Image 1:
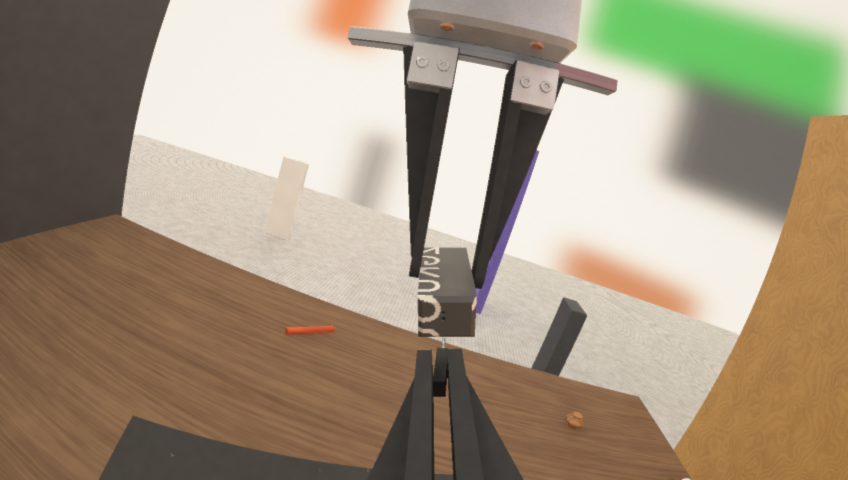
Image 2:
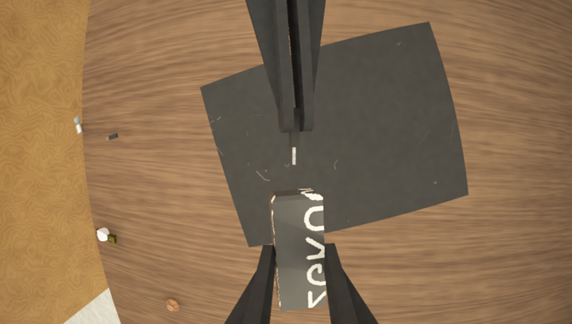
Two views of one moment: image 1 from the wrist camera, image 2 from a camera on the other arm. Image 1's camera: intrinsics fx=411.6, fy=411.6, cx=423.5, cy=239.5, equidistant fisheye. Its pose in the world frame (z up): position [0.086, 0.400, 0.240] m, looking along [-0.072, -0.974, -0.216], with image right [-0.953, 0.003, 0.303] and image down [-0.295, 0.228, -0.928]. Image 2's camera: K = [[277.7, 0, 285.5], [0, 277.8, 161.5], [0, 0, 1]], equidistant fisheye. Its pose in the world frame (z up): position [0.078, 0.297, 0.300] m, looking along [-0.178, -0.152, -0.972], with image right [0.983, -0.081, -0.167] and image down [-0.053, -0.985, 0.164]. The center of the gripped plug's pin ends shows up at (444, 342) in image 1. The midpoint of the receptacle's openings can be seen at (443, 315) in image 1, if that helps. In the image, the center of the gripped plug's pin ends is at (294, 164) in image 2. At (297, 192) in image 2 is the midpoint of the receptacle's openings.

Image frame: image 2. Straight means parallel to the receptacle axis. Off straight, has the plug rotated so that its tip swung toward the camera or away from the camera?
Toward the camera
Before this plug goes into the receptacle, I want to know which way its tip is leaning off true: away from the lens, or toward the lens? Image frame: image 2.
Toward the lens
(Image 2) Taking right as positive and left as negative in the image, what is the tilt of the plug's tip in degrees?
-4°
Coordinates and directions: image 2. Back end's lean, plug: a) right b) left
a
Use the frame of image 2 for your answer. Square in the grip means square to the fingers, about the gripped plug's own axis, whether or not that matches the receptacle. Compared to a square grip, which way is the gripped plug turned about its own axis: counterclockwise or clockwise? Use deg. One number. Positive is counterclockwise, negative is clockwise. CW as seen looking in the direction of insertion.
0
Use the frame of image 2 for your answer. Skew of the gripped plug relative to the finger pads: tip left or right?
Left
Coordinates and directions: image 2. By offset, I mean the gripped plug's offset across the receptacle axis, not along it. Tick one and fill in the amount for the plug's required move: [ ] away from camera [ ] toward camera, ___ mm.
Toward camera, 4 mm
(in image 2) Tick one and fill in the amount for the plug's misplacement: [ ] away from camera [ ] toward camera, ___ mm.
Away from camera, 4 mm
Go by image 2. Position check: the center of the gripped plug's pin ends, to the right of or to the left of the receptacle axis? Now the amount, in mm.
1 mm left
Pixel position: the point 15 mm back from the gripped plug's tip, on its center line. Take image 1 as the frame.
(441, 369)
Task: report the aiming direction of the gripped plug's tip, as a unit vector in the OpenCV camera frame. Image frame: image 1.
[0.10, -0.33, 0.94]
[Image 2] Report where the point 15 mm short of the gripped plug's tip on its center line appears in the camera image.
(294, 130)
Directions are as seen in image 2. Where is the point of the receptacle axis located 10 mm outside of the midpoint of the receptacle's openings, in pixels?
(295, 169)
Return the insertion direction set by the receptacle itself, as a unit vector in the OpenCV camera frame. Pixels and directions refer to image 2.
[0.06, 1.00, 0.06]
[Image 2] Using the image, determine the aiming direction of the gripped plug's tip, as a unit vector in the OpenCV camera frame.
[-0.01, 1.00, 0.03]
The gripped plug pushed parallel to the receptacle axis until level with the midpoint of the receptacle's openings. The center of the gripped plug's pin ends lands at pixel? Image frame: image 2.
(295, 191)
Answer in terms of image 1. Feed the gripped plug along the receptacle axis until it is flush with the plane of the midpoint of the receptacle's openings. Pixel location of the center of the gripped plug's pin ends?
(443, 324)
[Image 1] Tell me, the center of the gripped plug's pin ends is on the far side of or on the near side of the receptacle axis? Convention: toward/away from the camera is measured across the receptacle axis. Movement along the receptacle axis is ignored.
Far side
